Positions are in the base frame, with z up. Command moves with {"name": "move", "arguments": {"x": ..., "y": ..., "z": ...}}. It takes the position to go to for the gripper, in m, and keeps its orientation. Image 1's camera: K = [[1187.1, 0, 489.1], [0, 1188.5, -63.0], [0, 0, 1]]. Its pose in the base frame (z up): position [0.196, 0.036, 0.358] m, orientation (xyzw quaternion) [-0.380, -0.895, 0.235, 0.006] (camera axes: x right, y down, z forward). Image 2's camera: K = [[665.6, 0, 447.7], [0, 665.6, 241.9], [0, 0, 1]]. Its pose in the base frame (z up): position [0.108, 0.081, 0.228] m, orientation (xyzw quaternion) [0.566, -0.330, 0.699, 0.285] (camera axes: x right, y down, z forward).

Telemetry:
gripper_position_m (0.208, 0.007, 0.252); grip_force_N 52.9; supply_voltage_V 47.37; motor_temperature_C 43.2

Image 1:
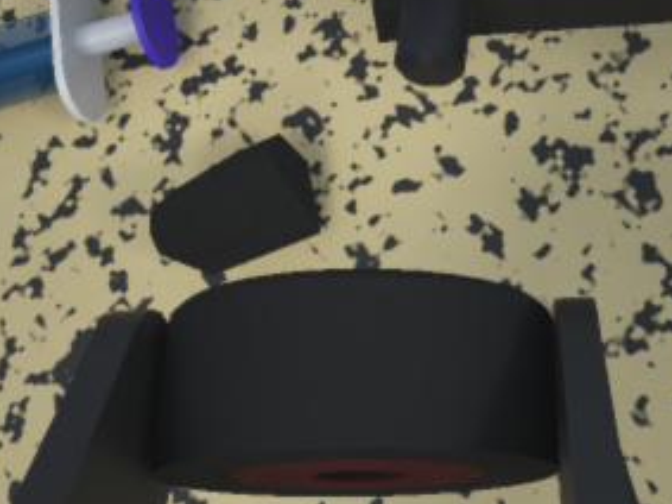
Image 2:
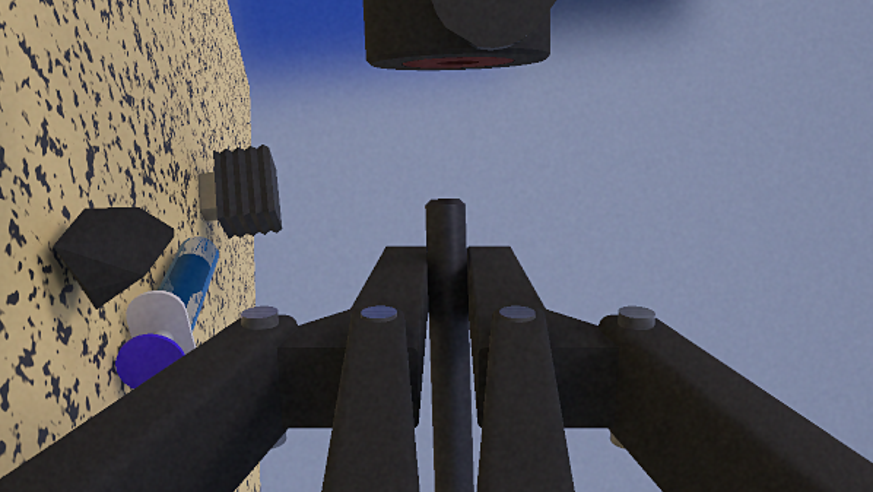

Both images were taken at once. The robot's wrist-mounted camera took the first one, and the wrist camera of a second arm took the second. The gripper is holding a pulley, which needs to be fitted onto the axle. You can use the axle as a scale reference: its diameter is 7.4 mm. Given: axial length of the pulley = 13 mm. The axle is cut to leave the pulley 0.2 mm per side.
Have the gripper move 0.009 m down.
{"name": "move", "arguments": {"x": 0.208, "y": 0.007, "z": 0.243}}
